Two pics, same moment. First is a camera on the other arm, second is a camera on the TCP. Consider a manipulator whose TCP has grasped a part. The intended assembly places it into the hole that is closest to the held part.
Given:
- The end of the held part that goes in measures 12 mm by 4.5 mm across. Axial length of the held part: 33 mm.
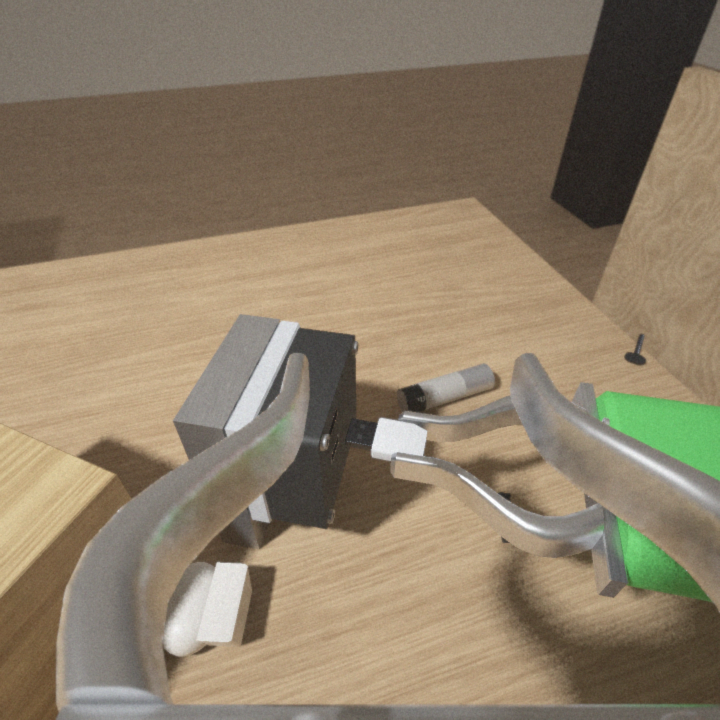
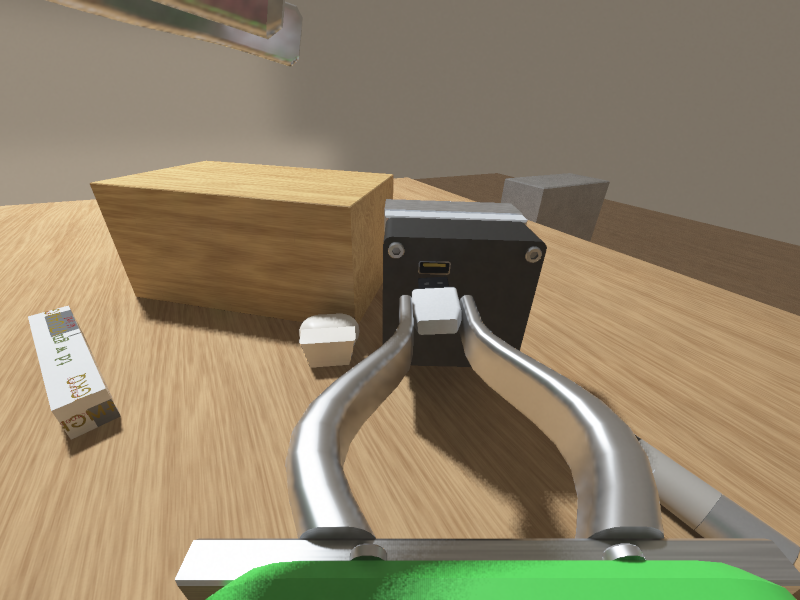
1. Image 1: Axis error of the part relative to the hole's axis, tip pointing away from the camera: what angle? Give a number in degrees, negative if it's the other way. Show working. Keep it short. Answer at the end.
If it were straight, the part would be seen about 81° from end-on
It's seen about 80° from end-on
Its back end leans 81 - 80 = 1° toward the camera, so its tip points away from the camera
=> 1

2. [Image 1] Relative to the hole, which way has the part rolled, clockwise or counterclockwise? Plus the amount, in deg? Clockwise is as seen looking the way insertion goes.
Counterclockwise, 6°

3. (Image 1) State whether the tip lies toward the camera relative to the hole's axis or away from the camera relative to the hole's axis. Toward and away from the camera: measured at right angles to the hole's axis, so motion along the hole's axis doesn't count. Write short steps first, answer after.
Image 1: tip at (348, 431), hole at (333, 422)
Image 2: tip at (432, 281), hole at (434, 267)
Let g be the gap along the axis, d the offset away from image 1's camera, and s the offset downward in image 1
s ≈ 2.8 mm
In image 1 it looks 7.0 mm out along the axis: 0.98 g + 0.19 d = 7.0
In image 2 it looks 5.6 mm out along the axis: 0.43 g + 0.84 d + 0.35 s = 5.6
Solving: g = 6.7 mm, d = 2.0 mm
=> Away

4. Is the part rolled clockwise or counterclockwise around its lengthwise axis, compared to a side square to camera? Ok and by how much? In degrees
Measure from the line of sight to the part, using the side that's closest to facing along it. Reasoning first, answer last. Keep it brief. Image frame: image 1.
Across its tip, its midline runs from (344, 443) to (351, 420)
Square to the camera, that would run from (345, 445) to (351, 418)
So it's rolled about 31° clockwise
=> Clockwise, 31°

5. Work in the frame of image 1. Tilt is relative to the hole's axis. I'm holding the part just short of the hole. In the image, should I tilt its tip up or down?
Down
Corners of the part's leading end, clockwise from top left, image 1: (351, 417), (352, 423), (345, 446), (344, 440)
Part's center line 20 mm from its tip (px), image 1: (394, 440)
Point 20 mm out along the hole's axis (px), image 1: (379, 430)
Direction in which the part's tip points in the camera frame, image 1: [-0.97, -0.16, 0.18]
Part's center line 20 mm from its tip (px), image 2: (435, 306)
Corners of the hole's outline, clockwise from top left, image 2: (420, 261), (449, 262), (448, 273), (419, 272)
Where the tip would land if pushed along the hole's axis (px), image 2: (431, 274)
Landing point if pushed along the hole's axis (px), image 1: (333, 429)
